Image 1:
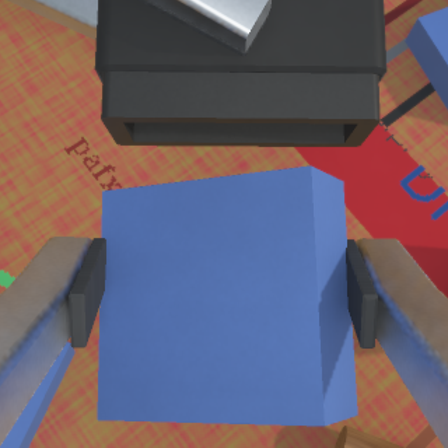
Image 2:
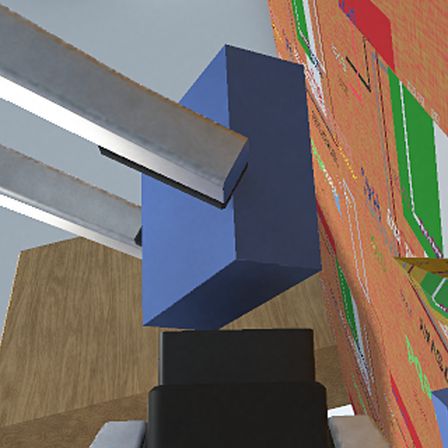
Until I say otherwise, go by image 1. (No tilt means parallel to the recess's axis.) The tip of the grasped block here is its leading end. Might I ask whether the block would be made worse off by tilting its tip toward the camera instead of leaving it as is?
No
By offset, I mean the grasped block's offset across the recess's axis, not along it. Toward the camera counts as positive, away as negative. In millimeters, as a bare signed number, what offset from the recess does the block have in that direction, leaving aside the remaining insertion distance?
2.1
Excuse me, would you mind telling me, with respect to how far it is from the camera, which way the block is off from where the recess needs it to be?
Too near the camera
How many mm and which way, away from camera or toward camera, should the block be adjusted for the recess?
2.1 mm away from the camera.
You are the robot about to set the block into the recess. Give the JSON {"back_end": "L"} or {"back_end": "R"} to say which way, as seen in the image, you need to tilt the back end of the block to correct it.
{"back_end": "L"}
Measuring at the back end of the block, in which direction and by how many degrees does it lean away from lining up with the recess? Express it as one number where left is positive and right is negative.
-2°
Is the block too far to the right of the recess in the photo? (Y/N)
N
